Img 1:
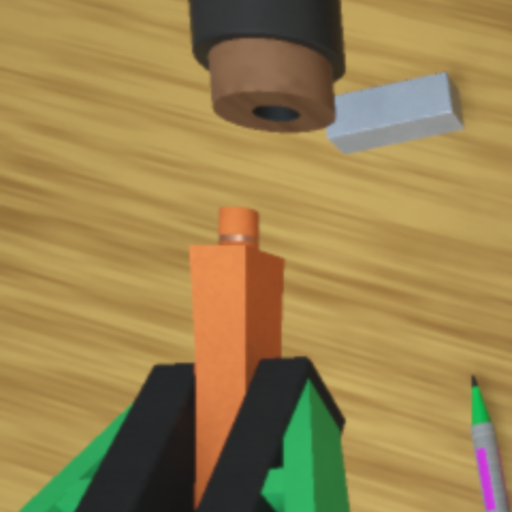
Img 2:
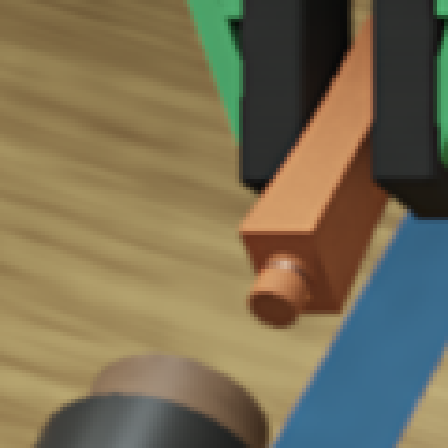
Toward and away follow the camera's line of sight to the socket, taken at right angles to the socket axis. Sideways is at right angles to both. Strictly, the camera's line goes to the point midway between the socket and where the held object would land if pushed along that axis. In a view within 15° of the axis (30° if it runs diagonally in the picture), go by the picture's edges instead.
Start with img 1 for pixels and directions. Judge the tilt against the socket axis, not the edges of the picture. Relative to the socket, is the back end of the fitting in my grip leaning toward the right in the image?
No
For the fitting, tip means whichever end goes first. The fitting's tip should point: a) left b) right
a
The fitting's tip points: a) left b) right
b
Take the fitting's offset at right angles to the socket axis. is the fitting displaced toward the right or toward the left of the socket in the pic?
toward the left
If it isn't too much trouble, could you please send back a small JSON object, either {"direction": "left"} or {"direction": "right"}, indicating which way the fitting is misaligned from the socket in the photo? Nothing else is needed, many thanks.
{"direction": "left"}
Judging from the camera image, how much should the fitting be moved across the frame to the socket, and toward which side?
4 mm toward the right
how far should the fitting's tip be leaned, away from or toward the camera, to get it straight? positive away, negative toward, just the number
+3°
